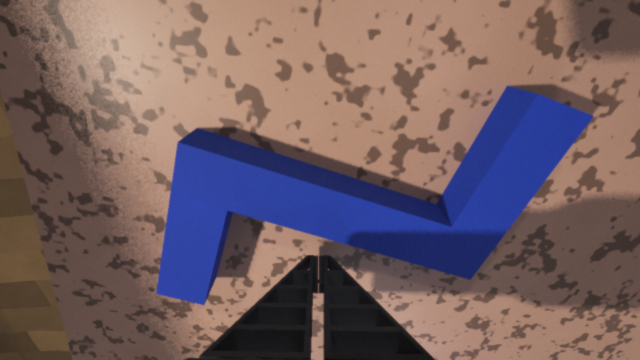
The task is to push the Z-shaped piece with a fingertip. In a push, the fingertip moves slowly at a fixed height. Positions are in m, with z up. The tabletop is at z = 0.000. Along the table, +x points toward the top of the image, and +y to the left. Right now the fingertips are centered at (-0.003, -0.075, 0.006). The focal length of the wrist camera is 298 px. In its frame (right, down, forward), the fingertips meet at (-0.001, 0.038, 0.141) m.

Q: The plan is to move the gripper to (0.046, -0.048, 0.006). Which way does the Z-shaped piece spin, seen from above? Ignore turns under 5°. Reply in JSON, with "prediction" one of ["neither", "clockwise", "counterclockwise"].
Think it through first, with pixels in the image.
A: The push goes from (318, 260) to (251, 163).
In the image, it goes mostly up.
The center of mass is at (339, 207).
The push's line passes left of the center of mass.
Pushing up, left of the center of mass, turns it clockwise.
Answer: {"prediction": "clockwise"}

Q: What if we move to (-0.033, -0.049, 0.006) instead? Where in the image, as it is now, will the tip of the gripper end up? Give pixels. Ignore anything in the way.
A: (269, 305)

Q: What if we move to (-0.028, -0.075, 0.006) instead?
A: (318, 298)
